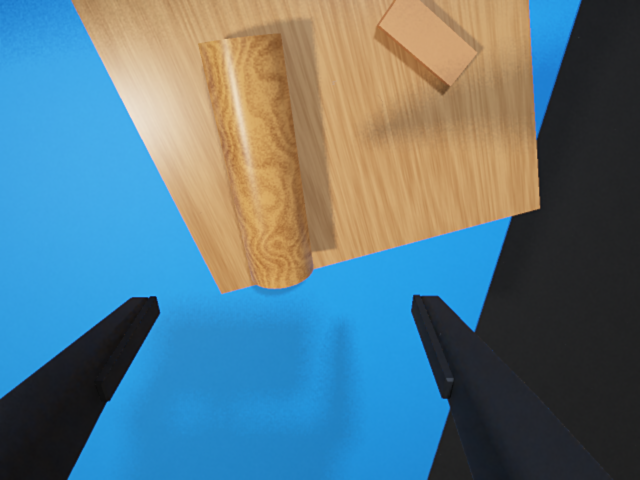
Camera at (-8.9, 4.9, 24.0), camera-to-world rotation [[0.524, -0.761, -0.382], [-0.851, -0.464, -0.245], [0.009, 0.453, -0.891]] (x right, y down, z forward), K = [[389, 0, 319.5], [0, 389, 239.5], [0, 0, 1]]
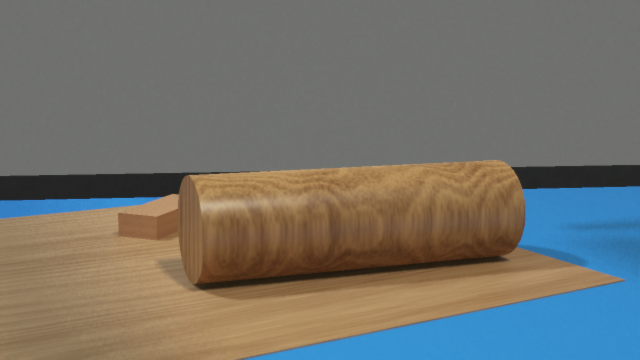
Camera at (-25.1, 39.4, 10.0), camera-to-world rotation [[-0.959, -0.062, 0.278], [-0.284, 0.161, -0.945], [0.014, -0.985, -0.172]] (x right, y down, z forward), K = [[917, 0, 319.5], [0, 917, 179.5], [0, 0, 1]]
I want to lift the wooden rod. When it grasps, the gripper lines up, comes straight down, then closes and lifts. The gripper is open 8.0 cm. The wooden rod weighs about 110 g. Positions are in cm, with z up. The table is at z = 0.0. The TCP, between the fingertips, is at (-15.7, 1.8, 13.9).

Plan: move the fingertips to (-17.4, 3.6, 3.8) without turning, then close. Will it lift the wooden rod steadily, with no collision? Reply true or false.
false
